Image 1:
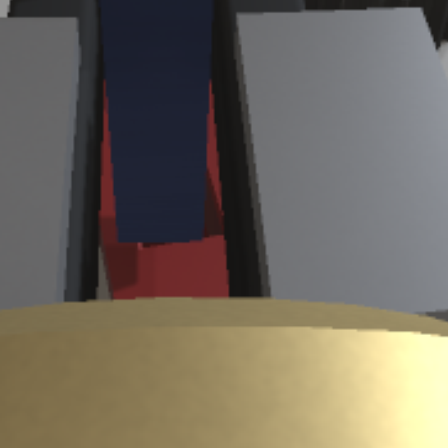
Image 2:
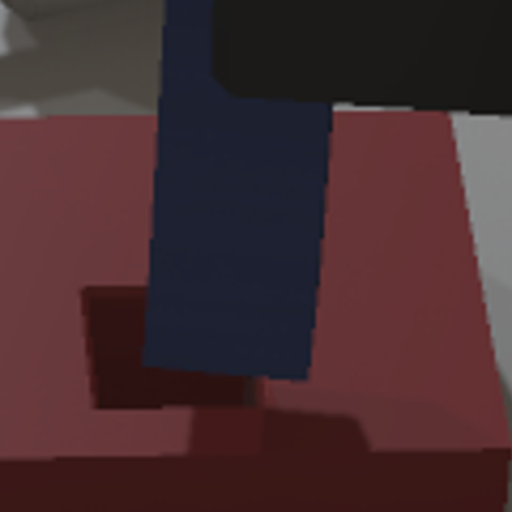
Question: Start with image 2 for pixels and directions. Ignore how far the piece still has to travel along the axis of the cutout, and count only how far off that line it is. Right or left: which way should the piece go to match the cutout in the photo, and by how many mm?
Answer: Left, 4.9 mm

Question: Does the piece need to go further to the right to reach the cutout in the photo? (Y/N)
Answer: N

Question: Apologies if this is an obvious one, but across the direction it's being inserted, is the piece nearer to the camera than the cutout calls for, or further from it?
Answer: nearer

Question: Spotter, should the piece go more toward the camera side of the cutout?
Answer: No

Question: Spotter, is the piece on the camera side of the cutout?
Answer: Yes

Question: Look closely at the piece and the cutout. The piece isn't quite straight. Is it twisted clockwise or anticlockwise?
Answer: clockwise

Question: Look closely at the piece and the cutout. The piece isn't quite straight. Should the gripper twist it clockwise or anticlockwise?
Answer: anticlockwise

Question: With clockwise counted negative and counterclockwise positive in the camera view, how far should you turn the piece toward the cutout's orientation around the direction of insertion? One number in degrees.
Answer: +10°
